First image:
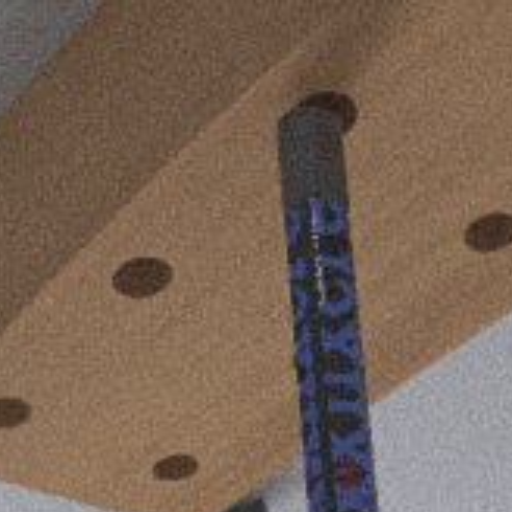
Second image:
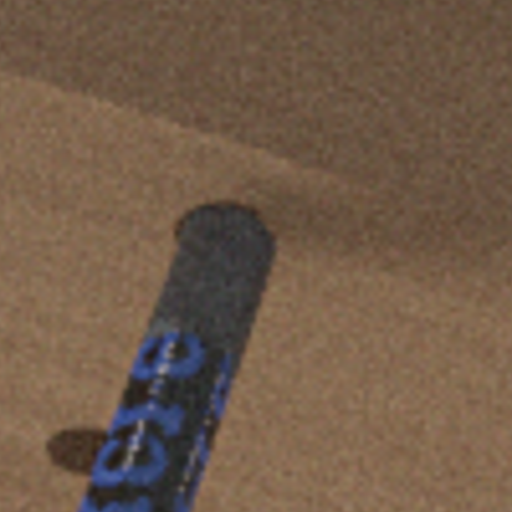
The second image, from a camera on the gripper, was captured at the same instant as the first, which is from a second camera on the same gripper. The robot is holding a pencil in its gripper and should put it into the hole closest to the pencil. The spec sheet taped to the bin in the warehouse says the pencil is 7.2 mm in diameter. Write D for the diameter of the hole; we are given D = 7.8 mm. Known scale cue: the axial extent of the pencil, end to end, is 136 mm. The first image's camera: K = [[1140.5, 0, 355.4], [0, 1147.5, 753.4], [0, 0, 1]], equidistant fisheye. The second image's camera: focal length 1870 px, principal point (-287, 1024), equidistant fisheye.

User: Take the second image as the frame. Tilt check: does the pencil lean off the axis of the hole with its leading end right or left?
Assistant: right
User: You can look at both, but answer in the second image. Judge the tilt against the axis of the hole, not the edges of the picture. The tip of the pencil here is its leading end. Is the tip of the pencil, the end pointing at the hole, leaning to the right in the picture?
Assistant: Yes
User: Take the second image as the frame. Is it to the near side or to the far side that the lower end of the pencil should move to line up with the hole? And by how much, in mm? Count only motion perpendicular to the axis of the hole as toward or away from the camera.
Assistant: far side, 2.7 mm
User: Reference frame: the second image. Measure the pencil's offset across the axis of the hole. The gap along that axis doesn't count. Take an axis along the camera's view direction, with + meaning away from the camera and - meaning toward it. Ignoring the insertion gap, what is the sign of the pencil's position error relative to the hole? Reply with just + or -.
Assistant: -
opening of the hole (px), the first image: (324, 117)
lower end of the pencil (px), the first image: (308, 119)
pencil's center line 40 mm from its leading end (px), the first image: (337, 444)
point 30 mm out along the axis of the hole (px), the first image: (382, 310)
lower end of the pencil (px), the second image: (233, 231)
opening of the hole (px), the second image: (225, 236)
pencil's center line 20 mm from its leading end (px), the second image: (163, 431)
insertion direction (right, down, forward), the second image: [0.17, -0.95, 0.28]
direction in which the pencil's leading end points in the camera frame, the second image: [0.38, -0.89, 0.24]
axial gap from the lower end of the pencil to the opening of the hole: 1.9 mm
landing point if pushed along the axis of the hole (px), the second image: (234, 212)
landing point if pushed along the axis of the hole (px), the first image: (304, 108)
